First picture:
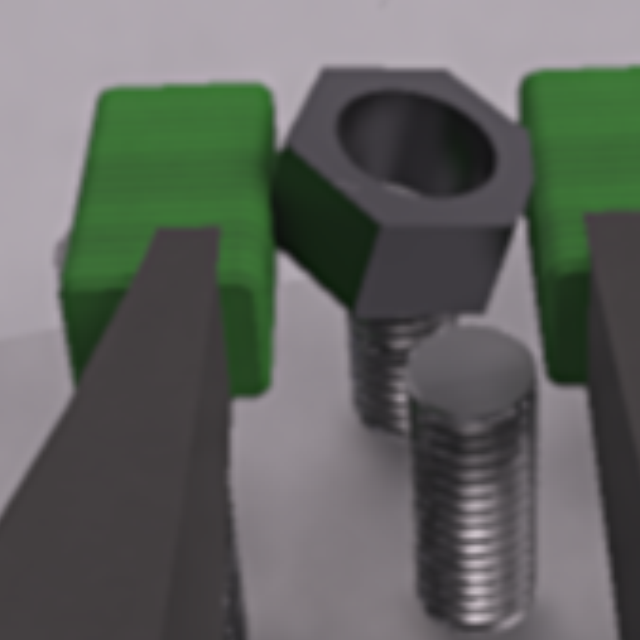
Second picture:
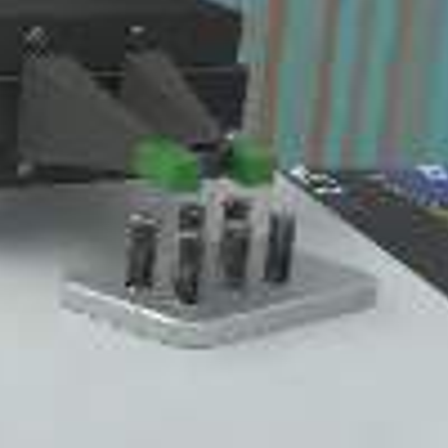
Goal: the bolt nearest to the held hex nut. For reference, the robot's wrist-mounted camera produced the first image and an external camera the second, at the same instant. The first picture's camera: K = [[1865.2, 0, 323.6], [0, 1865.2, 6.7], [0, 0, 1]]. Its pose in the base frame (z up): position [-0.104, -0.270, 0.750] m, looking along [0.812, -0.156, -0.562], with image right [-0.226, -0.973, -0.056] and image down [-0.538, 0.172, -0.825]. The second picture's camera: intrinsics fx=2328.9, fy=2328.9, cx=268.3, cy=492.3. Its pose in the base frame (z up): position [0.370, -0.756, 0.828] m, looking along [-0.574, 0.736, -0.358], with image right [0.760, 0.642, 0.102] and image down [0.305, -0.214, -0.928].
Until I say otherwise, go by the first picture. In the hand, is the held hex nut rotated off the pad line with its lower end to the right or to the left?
Left
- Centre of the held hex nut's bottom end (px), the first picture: (386, 236)
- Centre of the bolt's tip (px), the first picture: (471, 368)
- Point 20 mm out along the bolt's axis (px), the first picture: (466, 91)
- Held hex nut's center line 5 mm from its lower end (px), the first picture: (408, 167)
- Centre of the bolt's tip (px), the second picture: (192, 207)
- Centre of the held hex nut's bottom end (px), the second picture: (210, 170)
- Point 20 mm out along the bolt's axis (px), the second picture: (199, 134)
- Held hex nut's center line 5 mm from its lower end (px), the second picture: (207, 152)
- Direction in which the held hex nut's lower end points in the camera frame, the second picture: [0.12, 0.86, 0.50]
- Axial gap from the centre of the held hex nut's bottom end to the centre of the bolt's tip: 10.1 mm
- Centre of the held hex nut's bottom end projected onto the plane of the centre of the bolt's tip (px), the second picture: (206, 206)
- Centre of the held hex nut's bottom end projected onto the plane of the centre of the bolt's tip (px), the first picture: (393, 368)
